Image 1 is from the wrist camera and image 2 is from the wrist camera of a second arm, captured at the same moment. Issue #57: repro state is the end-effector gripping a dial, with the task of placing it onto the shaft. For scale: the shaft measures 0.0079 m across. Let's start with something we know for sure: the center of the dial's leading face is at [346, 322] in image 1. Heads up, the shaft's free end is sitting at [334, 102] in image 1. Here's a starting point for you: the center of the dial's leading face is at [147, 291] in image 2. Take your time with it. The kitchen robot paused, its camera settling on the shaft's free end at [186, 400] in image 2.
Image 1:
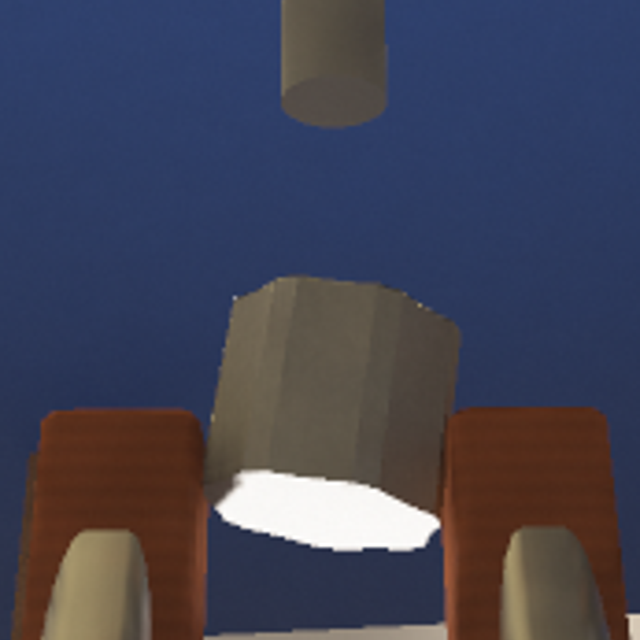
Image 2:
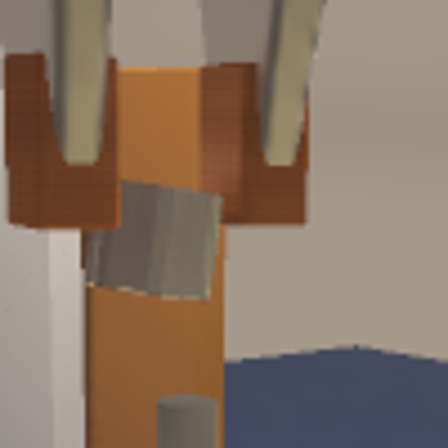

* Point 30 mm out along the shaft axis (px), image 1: [338, 516]
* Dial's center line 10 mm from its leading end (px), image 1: [327, 455]
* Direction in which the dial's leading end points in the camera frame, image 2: [-0.15, 0.98, 0.13]
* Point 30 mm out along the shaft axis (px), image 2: [185, 167]
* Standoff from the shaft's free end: 13.2 mm
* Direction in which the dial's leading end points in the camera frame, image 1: [0.15, -0.81, 0.57]

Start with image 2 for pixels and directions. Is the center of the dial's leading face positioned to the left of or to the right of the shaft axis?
Left
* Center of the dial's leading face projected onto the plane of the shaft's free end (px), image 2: [148, 389]

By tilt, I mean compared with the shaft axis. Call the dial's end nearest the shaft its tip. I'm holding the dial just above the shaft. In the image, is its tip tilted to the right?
No

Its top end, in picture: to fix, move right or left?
left

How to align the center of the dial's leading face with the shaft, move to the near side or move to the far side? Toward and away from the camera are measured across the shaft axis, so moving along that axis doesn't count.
Near side
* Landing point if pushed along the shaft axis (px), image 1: [344, 161]

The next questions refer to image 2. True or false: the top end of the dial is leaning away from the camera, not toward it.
True

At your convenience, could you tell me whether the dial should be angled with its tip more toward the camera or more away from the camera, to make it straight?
Away
